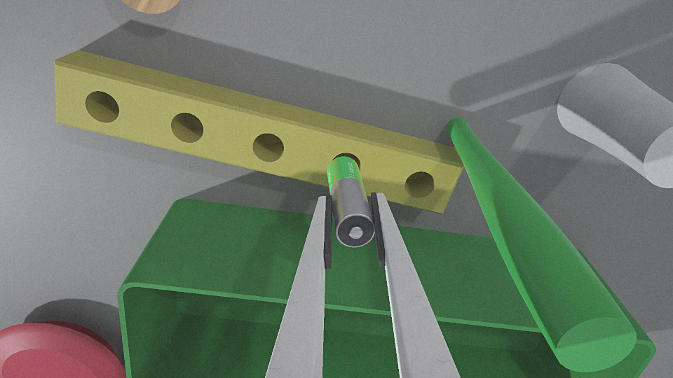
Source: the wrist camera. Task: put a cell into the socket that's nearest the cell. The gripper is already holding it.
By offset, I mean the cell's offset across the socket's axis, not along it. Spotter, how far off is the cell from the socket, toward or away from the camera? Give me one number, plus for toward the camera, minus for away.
+6.2 mm
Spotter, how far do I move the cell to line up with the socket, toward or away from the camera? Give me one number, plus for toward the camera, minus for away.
-6.2 mm
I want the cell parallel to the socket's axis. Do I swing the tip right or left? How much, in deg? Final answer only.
right, 5°
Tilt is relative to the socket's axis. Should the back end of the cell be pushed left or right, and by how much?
Left, 5°
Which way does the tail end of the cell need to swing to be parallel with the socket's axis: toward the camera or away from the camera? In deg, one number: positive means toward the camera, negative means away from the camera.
0
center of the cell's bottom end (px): [342, 170]
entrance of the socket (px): [345, 166]
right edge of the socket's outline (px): [361, 166]
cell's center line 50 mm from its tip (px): [355, 231]
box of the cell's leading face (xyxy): [327, 156, 358, 184]
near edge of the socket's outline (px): [345, 152]
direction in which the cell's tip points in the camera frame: [-0.08, -0.48, 0.87]
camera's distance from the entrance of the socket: 22.2 cm
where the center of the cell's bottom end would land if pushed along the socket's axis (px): [342, 155]
